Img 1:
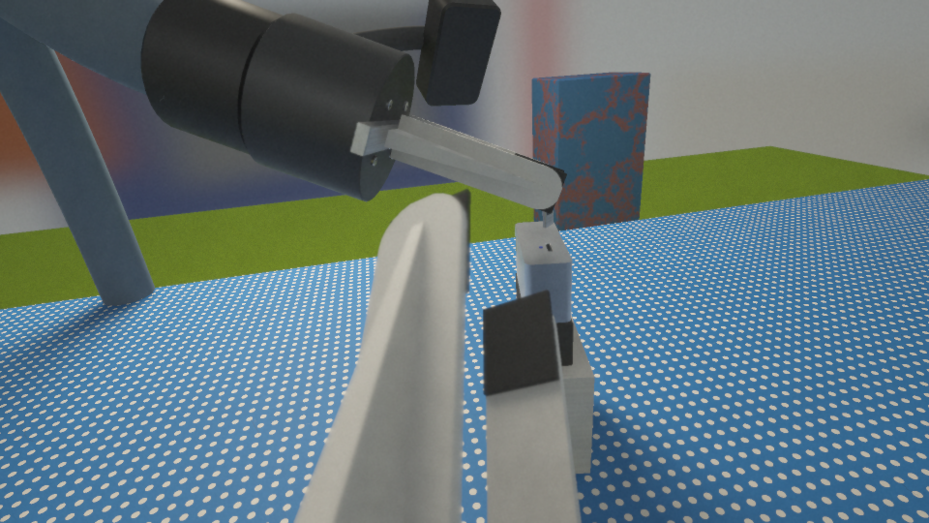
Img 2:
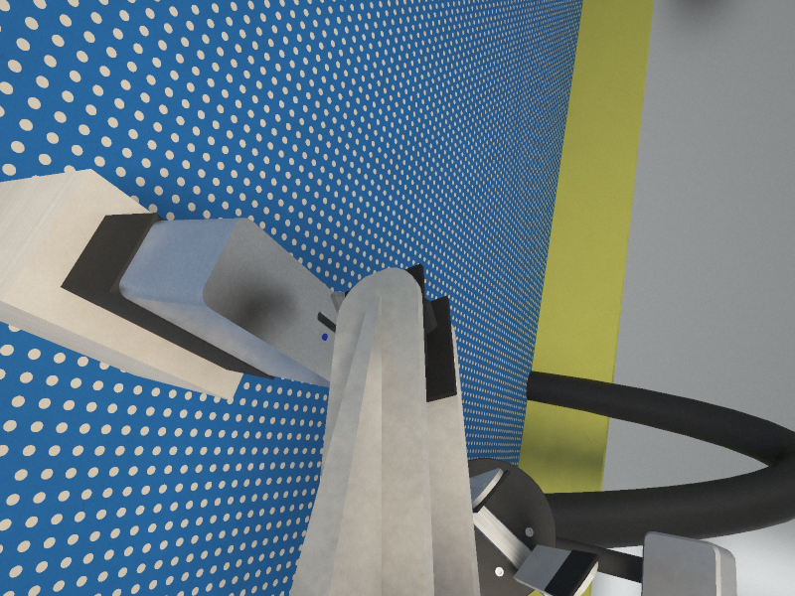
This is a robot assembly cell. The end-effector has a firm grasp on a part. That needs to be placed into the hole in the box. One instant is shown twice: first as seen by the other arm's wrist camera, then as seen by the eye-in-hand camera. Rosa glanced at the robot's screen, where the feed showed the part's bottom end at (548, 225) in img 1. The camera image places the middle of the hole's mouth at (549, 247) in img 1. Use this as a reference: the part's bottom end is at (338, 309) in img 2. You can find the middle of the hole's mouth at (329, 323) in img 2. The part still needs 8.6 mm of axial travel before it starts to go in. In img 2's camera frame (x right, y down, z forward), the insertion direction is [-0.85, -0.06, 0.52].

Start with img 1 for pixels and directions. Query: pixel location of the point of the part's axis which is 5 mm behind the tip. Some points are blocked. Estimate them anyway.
(548, 216)
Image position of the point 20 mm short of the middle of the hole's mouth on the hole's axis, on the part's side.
(549, 209)
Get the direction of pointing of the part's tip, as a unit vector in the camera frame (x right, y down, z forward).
[0.08, 0.95, 0.31]
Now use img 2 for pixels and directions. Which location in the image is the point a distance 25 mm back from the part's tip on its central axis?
(416, 314)
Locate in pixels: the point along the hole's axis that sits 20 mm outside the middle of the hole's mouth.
(388, 330)
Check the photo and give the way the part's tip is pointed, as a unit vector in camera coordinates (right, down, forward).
[-0.80, -0.03, 0.60]
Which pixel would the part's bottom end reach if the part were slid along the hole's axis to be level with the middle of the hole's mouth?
(313, 307)
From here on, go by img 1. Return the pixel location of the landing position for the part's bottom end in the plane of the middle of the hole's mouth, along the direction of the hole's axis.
(548, 241)
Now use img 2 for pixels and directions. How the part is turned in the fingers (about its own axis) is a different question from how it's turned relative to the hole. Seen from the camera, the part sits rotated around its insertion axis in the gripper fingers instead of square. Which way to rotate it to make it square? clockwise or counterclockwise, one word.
counterclockwise
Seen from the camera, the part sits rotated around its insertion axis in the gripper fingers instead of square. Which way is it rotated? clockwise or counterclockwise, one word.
clockwise
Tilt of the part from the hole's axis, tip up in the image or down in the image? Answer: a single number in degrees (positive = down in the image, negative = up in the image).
1
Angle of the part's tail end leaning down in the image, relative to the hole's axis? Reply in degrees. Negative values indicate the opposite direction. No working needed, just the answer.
-1
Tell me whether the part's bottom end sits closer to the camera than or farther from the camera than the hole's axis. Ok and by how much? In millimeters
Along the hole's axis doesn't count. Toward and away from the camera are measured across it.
closer, 7.6 mm
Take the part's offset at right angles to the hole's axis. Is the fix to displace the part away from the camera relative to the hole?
Yes
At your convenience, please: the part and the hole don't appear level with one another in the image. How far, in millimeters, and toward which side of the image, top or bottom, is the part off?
Toward the top, 3.9 mm
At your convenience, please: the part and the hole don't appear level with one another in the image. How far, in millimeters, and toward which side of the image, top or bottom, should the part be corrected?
Toward the bottom, 3.9 mm
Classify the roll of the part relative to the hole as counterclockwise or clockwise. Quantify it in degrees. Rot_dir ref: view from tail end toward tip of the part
clockwise, 31°
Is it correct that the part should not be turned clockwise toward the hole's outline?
Yes
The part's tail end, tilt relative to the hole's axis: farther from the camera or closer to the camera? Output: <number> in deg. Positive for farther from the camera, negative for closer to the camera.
-5
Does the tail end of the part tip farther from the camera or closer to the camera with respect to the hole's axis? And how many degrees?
closer, 5°
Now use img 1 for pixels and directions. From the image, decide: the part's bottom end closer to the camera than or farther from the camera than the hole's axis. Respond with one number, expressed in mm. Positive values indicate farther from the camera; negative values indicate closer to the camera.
8.5
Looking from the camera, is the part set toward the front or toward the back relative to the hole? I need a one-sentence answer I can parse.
It is set toward the back.
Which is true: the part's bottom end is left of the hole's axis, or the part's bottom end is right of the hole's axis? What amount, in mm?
left, 0.4 mm
